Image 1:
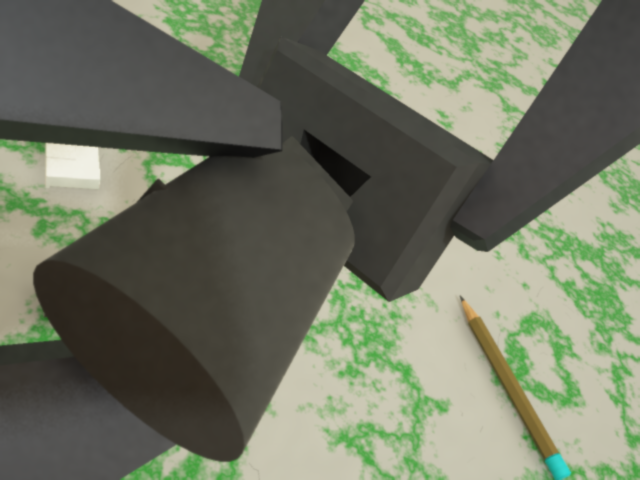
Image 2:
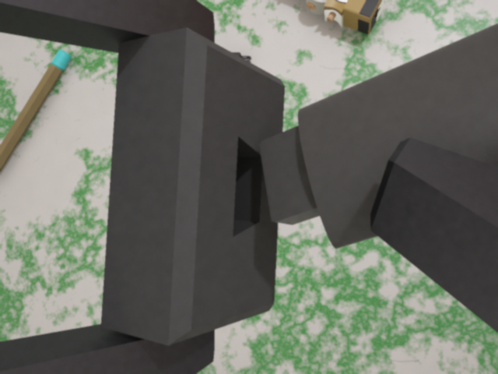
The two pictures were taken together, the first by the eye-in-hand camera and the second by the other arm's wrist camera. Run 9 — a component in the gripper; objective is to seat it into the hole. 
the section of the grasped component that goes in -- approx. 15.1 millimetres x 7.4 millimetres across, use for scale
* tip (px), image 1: (309, 181)
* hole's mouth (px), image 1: (325, 171)
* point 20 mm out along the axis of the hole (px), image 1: (257, 169)
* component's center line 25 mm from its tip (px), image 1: (256, 239)
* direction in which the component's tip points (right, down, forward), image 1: [0.27, -0.40, 0.88]
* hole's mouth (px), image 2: (248, 187)
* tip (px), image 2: (274, 189)
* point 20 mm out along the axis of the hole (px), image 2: (368, 191)
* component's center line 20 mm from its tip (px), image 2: (394, 145)
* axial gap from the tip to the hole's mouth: 3.7 mm
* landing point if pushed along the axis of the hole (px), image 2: (255, 189)
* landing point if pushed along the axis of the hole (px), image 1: (320, 181)
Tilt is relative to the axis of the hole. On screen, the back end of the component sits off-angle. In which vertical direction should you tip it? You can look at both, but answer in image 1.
Up
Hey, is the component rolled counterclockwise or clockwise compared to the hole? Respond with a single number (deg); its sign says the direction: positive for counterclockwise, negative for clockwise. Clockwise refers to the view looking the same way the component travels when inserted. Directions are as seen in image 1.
-20
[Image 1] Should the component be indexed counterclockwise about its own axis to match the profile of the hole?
yes
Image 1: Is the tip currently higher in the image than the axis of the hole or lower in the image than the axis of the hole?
lower
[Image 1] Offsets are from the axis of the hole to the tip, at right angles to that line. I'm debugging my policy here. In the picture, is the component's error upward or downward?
Downward
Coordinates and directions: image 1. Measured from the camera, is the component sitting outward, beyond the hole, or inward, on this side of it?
Outward
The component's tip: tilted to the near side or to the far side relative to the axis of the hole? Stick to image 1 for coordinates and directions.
far side
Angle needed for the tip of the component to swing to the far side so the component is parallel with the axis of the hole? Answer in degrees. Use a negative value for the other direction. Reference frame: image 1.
-14
